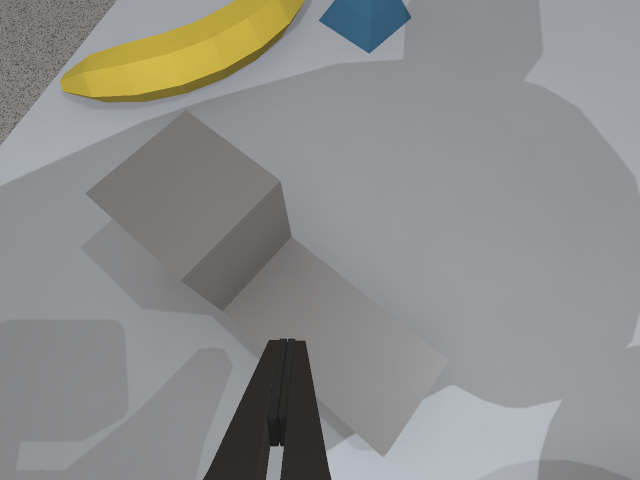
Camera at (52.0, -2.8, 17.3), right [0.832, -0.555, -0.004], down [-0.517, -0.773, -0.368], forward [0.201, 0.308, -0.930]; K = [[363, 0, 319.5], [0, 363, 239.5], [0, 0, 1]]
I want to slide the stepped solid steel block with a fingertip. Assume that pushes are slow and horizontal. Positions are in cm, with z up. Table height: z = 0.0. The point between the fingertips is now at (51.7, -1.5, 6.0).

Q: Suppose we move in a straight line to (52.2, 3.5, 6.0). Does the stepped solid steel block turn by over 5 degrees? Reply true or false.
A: false

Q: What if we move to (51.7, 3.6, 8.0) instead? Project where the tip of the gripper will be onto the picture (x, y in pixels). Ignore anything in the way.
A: (189, 193)

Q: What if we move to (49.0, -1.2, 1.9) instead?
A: (235, 392)
